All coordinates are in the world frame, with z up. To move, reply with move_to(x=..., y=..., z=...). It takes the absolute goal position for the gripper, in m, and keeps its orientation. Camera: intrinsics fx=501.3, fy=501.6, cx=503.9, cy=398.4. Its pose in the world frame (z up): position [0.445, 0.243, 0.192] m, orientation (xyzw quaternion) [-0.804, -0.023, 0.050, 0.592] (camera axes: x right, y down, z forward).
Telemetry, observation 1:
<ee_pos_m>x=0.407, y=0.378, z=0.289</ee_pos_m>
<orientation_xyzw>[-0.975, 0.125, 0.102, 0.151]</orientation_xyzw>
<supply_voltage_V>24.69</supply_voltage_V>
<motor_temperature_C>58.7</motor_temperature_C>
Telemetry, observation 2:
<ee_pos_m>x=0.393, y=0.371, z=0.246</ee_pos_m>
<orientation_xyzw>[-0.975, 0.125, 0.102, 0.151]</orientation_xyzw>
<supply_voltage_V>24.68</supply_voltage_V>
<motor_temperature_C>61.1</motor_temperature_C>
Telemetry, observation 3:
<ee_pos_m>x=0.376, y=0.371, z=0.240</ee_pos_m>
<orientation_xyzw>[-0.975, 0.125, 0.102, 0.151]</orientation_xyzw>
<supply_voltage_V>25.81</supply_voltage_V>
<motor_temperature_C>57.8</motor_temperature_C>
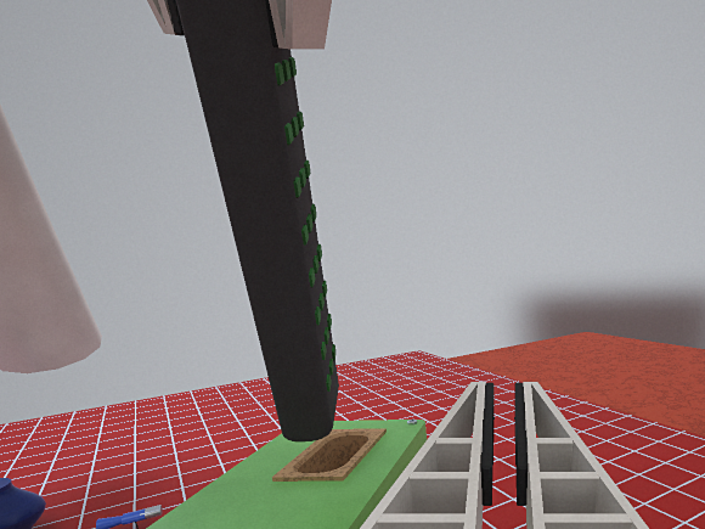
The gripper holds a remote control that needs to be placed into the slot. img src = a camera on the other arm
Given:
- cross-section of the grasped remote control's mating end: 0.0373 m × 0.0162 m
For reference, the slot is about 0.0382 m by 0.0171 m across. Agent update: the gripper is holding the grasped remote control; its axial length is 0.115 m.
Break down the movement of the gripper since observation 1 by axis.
x=-0.031, y=-0.007, z=-0.049
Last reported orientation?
[-0.975, 0.125, 0.102, 0.151]
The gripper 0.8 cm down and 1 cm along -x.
move_to(x=0.366, y=0.371, z=0.232)
